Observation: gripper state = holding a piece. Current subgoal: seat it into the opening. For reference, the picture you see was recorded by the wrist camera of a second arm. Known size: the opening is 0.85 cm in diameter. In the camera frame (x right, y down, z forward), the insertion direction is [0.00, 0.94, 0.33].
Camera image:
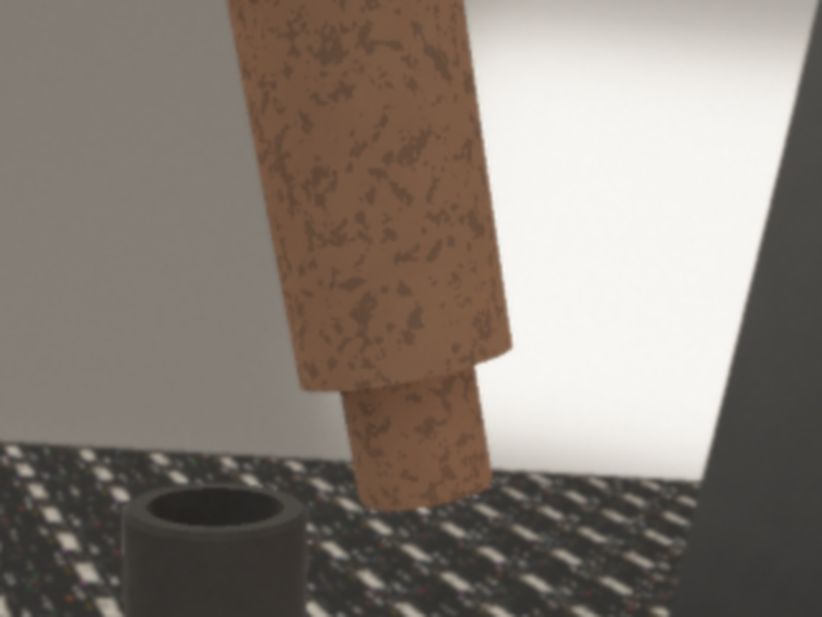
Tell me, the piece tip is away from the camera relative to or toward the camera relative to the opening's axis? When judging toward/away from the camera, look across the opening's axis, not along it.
Toward

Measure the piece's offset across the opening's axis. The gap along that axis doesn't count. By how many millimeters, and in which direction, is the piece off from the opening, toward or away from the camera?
3.8 mm toward the camera

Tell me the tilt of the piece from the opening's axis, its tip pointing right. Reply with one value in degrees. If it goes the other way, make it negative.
12

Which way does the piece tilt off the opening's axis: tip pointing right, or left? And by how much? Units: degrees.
Right, 12°

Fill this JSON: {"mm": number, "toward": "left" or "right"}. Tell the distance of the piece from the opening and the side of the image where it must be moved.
{"mm": 12.6, "toward": "left"}

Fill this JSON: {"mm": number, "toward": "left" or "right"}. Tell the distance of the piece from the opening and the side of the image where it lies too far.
{"mm": 12.6, "toward": "right"}

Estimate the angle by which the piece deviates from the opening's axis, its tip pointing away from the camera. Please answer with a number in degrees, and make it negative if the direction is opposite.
-3

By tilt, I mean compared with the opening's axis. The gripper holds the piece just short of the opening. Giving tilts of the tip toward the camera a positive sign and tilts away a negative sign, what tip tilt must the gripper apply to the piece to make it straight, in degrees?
-3°
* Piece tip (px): (426, 491)
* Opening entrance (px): (215, 506)
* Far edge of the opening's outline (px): (220, 487)
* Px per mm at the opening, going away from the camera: 4.7
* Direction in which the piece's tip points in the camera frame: [0.20, 0.94, 0.26]
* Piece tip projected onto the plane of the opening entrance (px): (424, 528)
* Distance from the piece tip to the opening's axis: 13.1 mm
